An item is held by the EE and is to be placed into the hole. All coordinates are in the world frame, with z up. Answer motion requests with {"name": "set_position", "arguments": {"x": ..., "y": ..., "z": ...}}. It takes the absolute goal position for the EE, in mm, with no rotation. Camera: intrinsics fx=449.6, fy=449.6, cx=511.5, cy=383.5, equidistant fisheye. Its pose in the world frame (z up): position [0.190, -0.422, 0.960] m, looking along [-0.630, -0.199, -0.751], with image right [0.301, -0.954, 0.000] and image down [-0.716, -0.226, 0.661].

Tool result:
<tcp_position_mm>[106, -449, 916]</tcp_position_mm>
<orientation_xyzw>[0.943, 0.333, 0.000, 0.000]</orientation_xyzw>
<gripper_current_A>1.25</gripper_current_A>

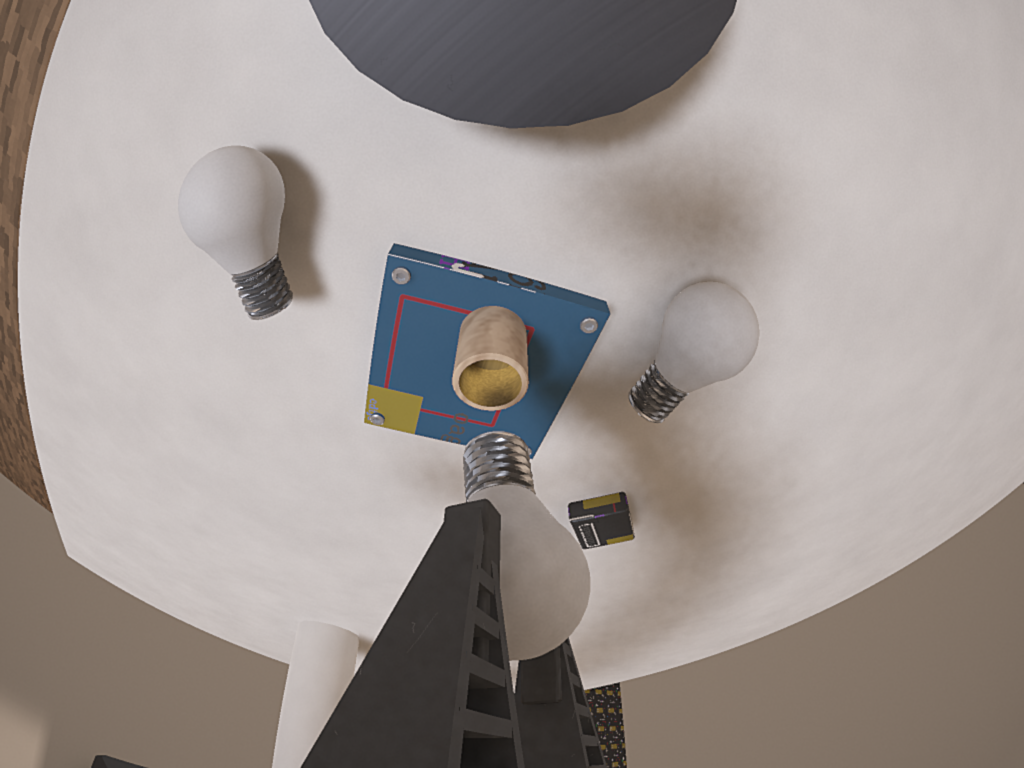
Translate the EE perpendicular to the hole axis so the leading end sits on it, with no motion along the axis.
{"name": "set_position", "arguments": {"x": 110, "y": -446, "z": 916}}

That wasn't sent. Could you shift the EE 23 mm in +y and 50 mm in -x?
{"name": "set_position", "arguments": {"x": 56, "y": -426, "z": 916}}
